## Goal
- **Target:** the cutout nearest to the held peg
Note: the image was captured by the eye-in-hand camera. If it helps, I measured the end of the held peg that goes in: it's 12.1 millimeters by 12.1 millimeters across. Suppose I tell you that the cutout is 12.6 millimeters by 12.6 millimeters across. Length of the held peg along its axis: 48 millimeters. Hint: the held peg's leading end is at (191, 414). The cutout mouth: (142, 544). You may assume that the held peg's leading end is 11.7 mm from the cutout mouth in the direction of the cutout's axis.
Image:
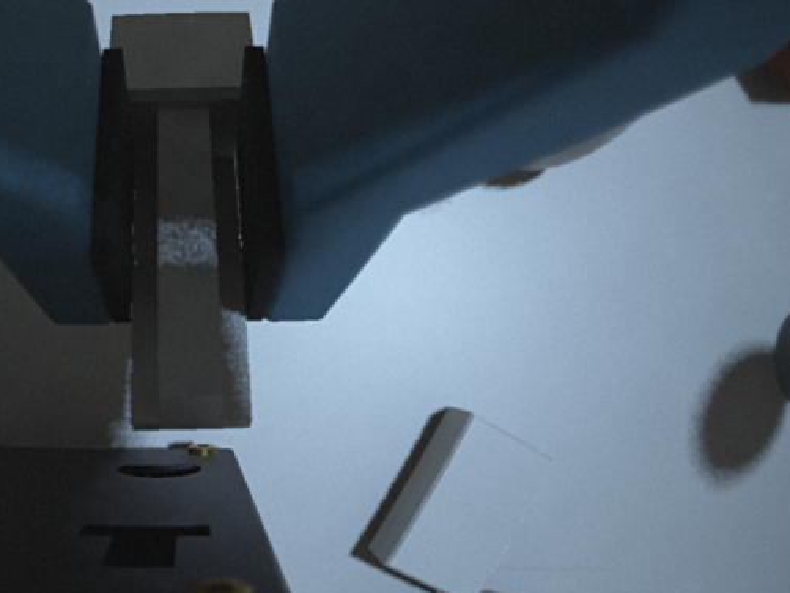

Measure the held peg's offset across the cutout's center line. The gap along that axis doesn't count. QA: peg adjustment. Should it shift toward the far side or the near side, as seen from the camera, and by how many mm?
Near side, 4 mm

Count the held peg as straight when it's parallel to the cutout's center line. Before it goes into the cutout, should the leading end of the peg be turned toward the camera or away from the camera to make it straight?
away

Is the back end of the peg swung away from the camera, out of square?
Yes
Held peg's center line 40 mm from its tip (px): (182, 98)
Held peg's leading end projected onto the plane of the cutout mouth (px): (192, 532)
